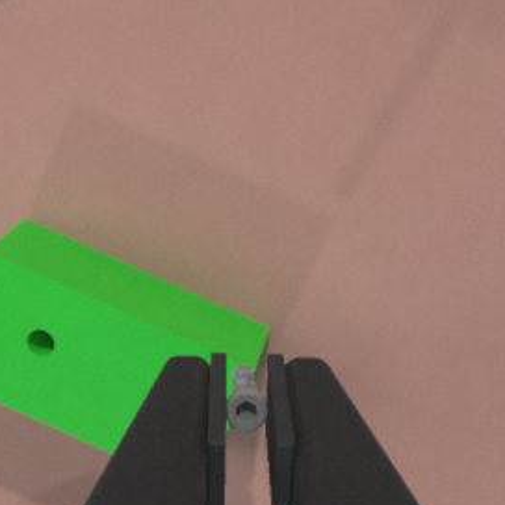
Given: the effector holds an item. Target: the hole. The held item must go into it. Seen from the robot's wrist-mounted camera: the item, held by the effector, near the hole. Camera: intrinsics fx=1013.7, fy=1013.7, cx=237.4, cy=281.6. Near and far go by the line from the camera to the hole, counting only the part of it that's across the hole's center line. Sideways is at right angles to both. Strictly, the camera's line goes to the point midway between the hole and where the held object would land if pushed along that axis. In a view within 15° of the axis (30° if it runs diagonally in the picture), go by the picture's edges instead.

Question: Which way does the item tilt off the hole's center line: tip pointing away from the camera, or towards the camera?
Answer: Away
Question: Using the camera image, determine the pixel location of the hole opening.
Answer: (40,343)
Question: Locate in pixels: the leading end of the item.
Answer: (242,375)
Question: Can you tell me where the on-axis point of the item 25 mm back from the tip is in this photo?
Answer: (245,407)
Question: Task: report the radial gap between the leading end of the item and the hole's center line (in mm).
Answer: 37.9 mm
